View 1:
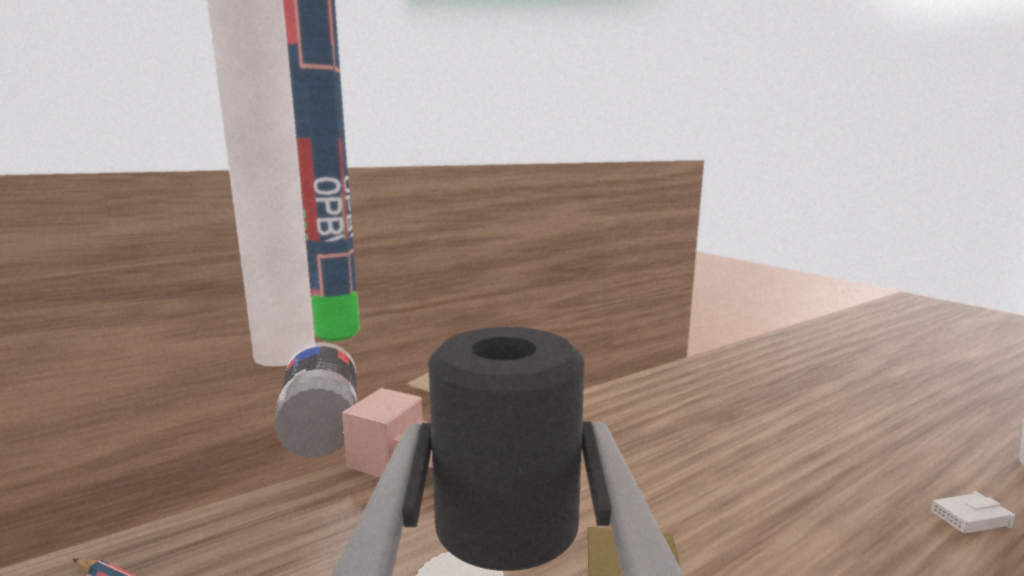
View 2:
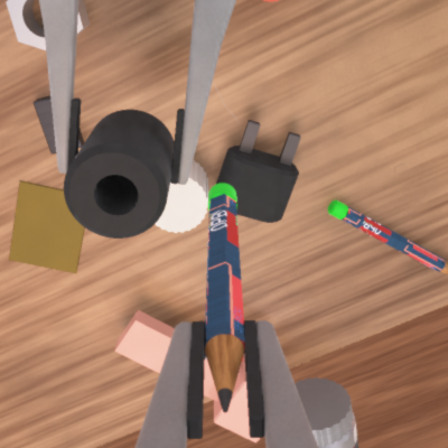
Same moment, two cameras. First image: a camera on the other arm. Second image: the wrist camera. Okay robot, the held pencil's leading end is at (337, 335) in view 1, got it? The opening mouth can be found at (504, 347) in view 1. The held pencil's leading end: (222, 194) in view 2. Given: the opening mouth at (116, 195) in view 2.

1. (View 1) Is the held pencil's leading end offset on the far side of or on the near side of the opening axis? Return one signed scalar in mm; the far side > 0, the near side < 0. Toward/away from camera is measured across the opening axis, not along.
0

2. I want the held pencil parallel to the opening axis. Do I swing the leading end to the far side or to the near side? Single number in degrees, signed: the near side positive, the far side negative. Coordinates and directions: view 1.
0

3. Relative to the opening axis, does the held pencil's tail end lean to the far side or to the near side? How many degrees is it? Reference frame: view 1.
0 degrees

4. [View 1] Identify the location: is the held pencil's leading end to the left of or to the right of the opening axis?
Left

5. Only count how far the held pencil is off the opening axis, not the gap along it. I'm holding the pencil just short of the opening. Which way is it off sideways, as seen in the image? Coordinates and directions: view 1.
Left.

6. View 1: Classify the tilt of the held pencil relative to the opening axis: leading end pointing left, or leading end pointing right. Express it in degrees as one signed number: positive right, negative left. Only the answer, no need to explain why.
0
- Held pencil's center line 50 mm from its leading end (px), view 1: (315, 67)
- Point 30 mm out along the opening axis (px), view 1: (503, 205)
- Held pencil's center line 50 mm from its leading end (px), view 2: (223, 279)
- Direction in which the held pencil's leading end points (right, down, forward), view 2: [-0.01, -0.35, 0.94]
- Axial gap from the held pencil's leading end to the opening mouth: 5 mm
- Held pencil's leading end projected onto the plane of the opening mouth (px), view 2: (222, 188)
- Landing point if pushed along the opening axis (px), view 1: (339, 358)

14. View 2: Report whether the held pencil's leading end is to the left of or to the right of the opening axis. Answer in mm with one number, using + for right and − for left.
32

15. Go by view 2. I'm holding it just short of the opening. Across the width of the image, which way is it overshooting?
To the right.
